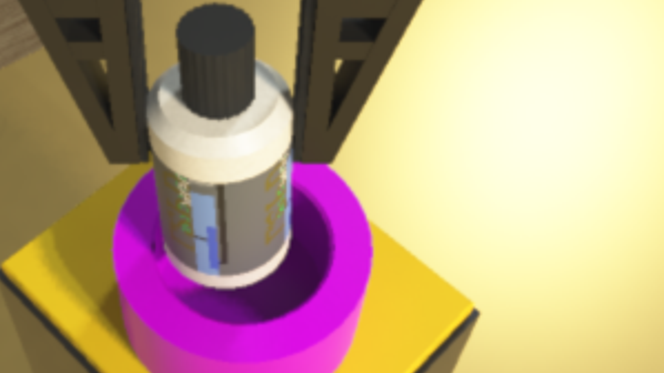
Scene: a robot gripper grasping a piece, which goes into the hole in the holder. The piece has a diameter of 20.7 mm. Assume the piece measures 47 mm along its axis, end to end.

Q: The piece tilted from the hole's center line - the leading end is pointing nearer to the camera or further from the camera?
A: Nearer
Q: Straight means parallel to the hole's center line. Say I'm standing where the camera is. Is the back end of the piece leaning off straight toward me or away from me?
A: Away
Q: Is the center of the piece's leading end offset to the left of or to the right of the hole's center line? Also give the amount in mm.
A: Left, 2.7 mm
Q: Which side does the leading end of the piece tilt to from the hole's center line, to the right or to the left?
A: Right
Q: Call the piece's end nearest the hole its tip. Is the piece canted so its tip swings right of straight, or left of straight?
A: Right
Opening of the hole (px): x=242, y=241
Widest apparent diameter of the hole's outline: 175 px
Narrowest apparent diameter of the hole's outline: 152 px
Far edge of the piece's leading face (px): x=228, y=201
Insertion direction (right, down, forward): [0.00, 0.59, 0.81]
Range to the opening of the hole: 16.4 cm
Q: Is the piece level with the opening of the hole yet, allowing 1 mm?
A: Yes
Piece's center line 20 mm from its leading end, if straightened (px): x=227, y=173
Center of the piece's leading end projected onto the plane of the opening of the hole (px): x=226, y=244
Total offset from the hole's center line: 2.8 mm
